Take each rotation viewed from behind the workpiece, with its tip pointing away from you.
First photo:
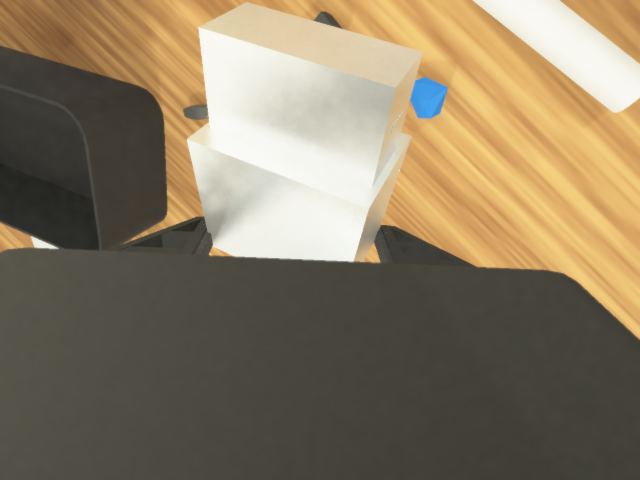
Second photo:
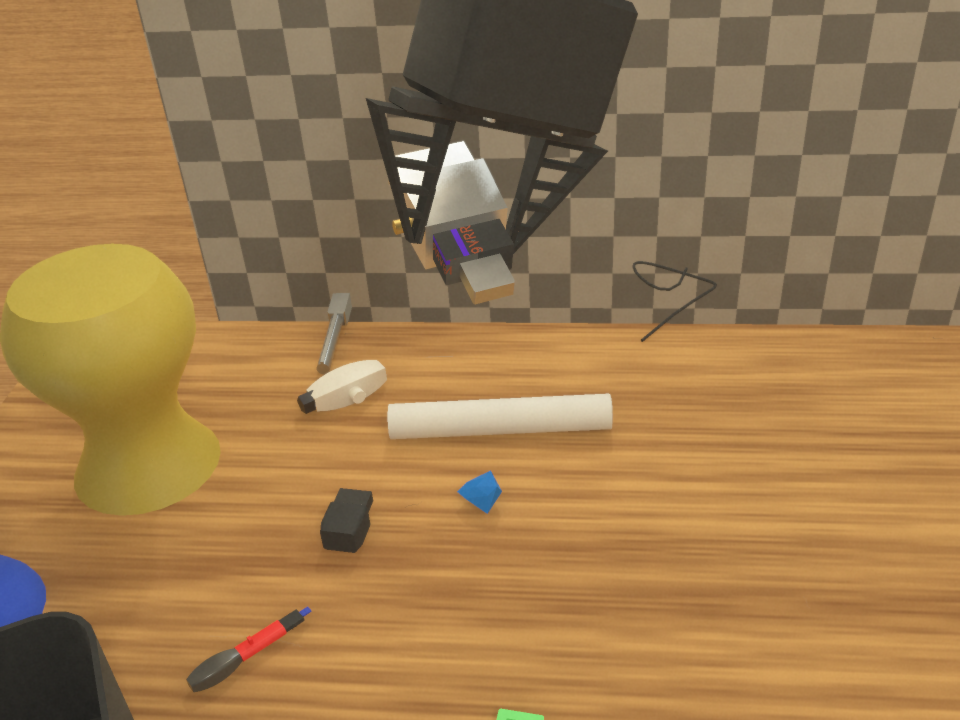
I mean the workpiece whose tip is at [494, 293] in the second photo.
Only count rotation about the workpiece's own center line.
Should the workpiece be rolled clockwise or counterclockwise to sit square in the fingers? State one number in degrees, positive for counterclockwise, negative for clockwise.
25

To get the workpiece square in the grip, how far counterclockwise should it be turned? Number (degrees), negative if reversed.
25
